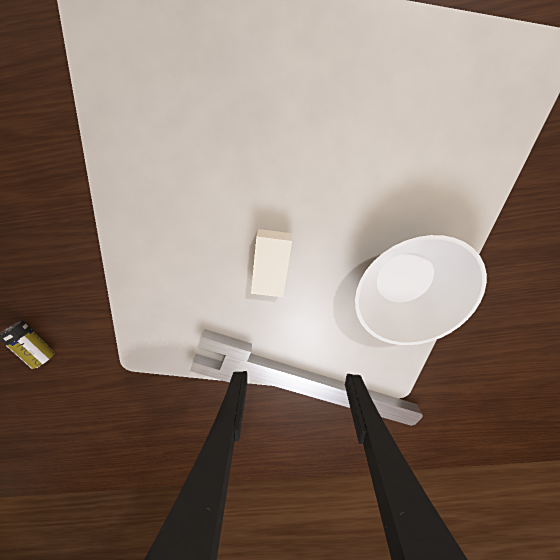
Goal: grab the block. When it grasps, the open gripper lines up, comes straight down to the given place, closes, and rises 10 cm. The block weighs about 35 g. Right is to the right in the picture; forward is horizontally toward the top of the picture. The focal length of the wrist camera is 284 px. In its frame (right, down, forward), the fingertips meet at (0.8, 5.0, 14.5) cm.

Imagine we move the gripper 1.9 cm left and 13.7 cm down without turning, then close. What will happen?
It's held firmly, and lifts cleanly.

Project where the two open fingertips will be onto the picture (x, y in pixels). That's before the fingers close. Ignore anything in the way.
(243, 264) and (297, 265)

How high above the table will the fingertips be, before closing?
1.6 cm

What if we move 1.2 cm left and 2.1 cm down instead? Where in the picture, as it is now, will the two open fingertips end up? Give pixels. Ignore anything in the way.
(231, 348) and (318, 350)

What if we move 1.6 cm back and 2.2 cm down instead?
(253, 367) and (335, 369)

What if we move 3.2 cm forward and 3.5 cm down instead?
(251, 287) and (339, 290)

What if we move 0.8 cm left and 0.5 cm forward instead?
(231, 368) and (330, 371)

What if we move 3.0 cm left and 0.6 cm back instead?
(191, 384) and (287, 386)

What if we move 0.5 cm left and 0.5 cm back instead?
(238, 383) and (334, 386)

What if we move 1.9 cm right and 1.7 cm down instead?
(285, 353) and (374, 355)

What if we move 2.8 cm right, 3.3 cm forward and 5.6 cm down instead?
(299, 270) and (378, 272)
